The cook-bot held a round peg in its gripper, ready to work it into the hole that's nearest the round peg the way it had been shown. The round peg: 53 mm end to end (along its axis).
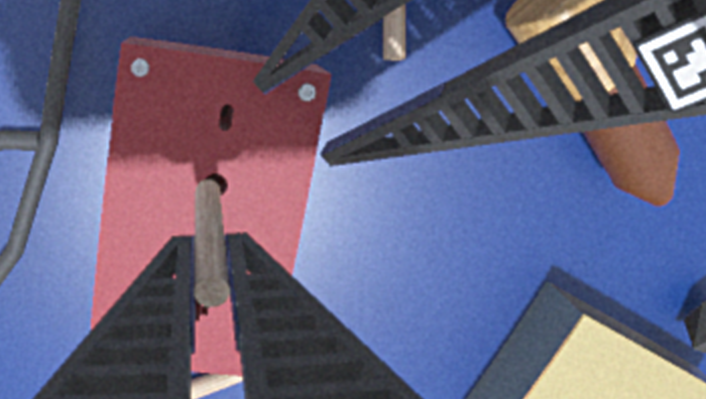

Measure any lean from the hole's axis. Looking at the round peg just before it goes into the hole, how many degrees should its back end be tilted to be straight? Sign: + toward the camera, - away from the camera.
+3°
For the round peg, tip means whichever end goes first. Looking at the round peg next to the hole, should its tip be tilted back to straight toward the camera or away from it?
Its tip should be tilted back away from the camera.
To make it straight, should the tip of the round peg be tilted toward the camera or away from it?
The tip should be tilted 3° away from the camera.
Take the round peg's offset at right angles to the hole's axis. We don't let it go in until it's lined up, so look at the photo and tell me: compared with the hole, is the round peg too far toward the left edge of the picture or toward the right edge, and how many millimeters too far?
Toward the left edge, 2 mm
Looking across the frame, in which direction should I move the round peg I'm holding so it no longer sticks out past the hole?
To the right.
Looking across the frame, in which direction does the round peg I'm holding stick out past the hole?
To the left.
